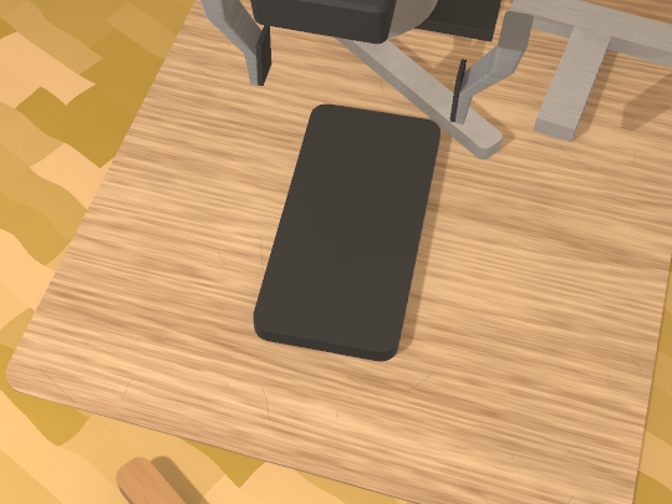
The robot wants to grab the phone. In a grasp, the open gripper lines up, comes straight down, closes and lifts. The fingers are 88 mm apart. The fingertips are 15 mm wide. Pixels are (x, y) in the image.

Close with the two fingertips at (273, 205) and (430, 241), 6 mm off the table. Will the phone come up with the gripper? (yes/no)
yes
